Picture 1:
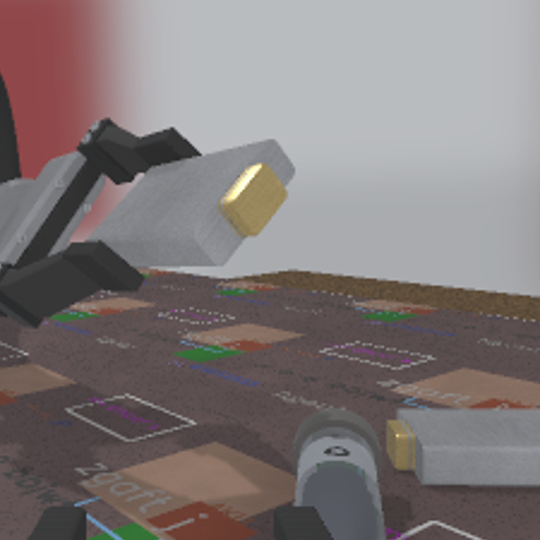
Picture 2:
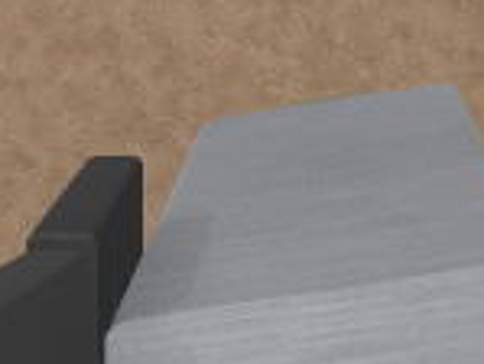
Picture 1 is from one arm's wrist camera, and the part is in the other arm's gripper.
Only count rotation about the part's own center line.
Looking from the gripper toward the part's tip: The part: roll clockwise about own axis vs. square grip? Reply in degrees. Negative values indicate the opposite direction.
-9
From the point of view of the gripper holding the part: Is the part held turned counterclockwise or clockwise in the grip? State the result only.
counterclockwise
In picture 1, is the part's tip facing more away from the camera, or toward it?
toward
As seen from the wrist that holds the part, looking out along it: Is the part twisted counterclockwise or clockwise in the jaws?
counterclockwise
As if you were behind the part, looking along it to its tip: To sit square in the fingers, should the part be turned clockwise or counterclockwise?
clockwise
